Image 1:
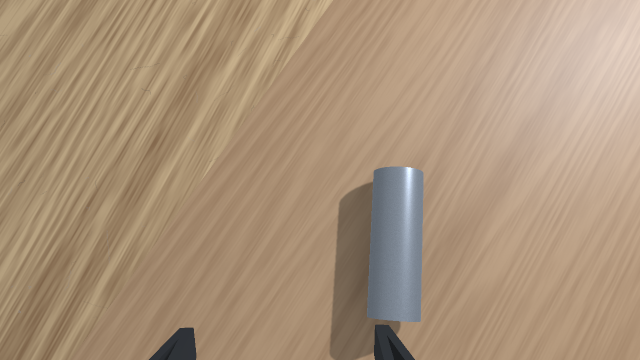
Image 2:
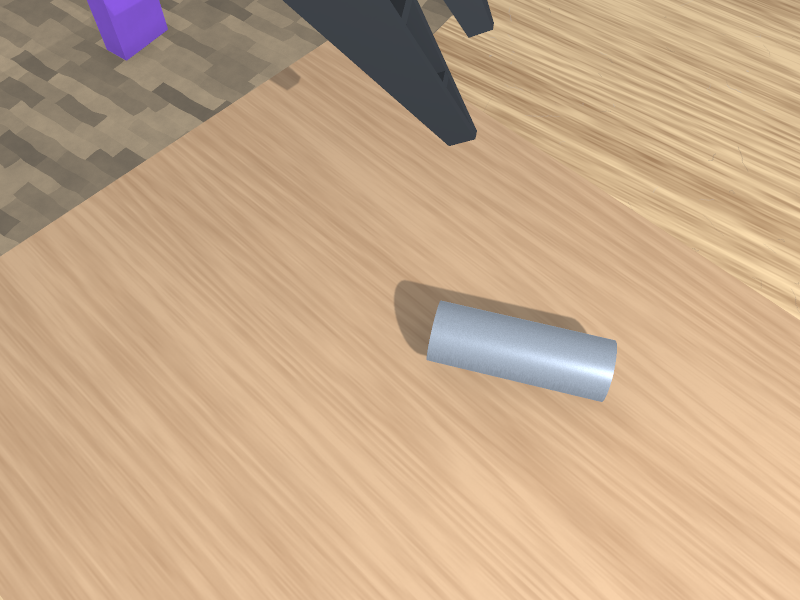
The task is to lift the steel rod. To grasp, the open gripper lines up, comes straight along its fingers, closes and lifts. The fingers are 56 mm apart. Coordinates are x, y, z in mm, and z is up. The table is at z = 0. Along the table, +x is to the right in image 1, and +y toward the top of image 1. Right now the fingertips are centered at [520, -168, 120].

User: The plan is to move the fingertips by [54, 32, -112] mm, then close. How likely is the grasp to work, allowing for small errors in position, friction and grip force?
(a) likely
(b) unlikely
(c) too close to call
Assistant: a

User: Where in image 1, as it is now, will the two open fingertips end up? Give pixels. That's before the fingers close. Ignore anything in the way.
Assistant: [345, 259] and [442, 257]

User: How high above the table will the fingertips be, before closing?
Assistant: 8 mm

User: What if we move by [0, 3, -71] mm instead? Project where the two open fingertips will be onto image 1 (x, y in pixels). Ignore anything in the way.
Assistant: [235, 316] and [355, 314]

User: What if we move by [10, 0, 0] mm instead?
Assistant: [228, 342] and [407, 339]

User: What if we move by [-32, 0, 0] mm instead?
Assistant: [92, 342] and [272, 339]
